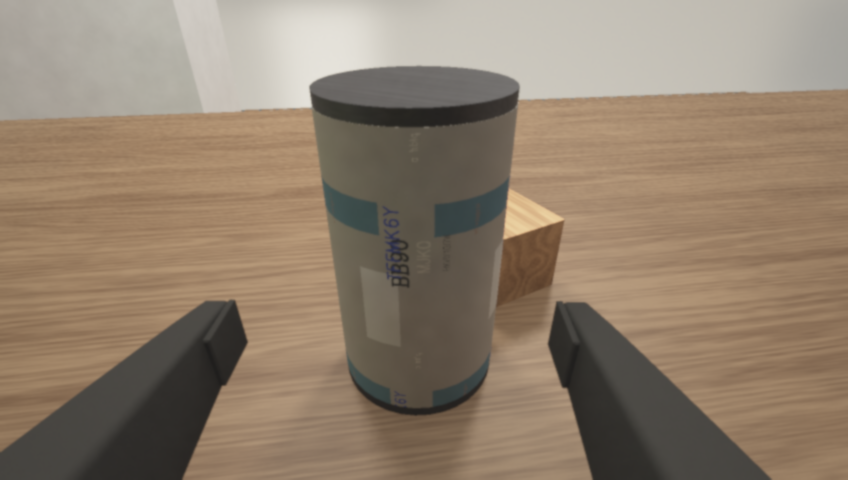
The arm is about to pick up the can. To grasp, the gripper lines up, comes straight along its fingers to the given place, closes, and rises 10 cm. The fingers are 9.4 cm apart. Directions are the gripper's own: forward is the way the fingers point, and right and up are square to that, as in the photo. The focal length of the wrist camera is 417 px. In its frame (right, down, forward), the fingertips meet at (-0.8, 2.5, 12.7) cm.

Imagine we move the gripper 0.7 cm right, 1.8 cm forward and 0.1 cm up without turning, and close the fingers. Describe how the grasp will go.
A finger catches its edge, and pushes it aside.
